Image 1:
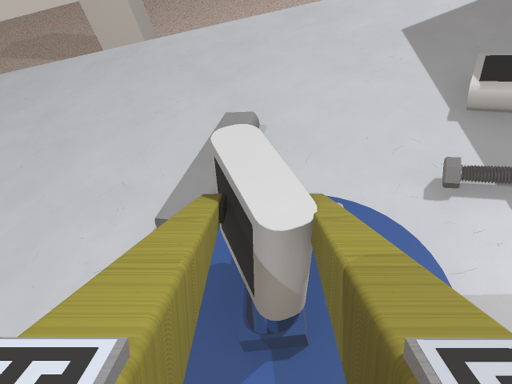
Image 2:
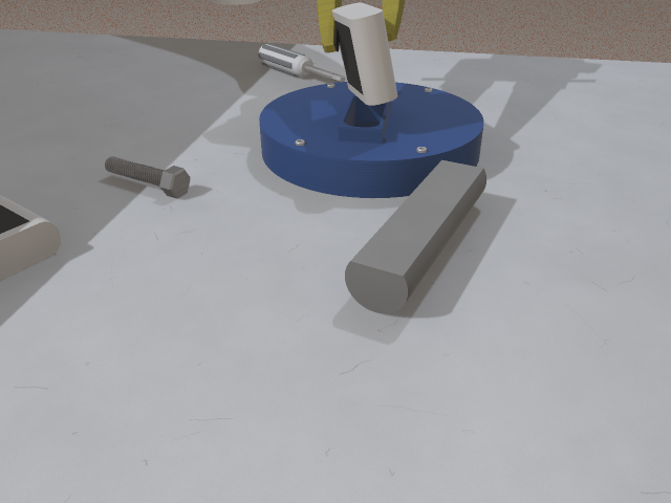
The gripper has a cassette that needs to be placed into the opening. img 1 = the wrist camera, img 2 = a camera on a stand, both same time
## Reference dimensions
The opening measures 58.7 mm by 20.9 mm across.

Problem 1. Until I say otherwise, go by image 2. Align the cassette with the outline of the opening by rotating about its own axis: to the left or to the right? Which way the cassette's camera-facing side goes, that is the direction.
Left

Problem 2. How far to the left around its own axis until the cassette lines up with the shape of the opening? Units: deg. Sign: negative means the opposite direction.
+22.8

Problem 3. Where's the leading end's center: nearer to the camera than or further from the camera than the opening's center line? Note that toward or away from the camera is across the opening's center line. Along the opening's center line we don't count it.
Further

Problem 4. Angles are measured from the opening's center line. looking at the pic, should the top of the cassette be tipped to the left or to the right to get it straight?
right

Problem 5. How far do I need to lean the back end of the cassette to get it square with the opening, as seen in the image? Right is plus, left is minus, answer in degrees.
12.5°

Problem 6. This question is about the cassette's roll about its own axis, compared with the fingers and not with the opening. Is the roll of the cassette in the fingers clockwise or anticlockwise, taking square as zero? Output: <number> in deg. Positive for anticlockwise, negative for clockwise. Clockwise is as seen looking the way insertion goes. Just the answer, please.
+22.8

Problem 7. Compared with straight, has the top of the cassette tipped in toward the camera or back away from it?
It has tipped 2.2 degrees back away from the camera.

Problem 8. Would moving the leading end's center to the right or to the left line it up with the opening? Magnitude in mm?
2.8 mm left

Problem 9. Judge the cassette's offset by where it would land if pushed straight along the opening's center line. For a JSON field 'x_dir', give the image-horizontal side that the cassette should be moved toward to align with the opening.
left
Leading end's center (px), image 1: (259, 260)
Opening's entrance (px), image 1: (270, 269)
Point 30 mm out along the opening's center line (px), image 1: (254, 222)
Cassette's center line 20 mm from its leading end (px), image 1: (258, 227)
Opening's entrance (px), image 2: (366, 109)
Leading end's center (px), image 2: (371, 92)
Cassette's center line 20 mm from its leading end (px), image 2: (365, 60)
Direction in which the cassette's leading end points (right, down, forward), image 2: [0.22, 0.85, 0.48]
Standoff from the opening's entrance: 10.2 mm
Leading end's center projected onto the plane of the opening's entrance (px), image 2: (371, 108)
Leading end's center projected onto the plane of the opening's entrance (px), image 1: (264, 274)

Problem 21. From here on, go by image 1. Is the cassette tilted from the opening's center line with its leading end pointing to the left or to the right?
Left

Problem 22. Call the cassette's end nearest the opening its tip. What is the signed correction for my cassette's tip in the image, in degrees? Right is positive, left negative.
12.0°

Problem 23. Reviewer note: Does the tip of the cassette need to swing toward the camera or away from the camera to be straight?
The tip needs to swing 4.1° toward the camera.
